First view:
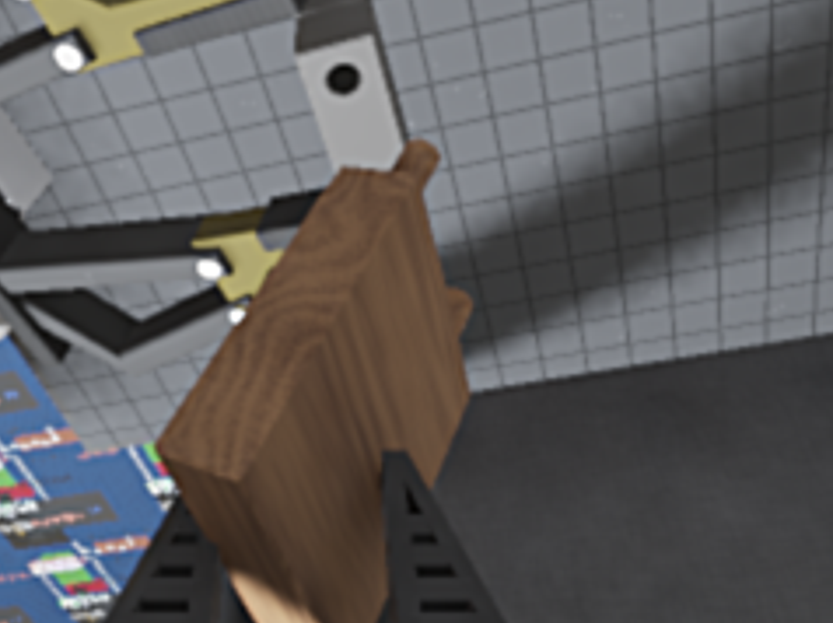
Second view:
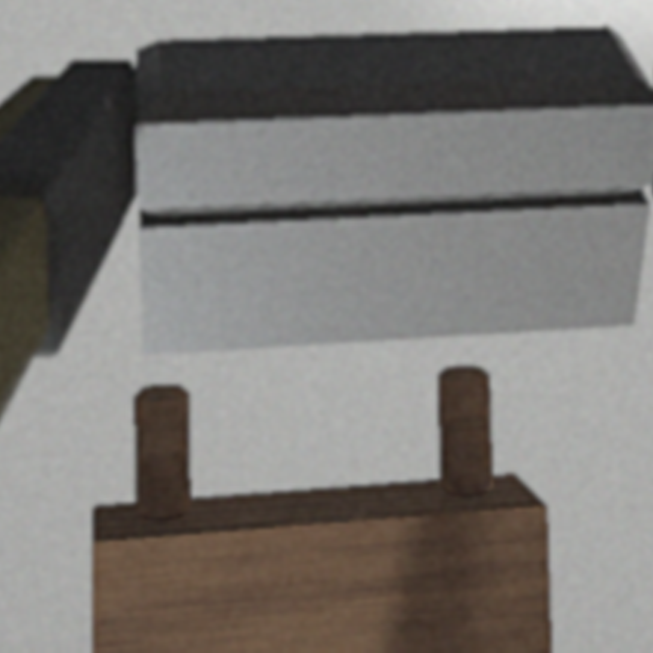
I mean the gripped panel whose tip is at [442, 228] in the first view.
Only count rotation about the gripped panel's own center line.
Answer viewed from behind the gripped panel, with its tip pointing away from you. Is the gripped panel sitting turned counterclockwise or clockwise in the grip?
Counterclockwise
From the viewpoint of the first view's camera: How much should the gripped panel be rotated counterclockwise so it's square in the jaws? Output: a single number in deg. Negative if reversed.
-17
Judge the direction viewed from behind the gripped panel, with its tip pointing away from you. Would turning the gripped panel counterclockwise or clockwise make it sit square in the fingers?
Clockwise
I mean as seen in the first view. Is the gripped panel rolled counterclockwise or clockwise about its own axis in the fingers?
Counterclockwise
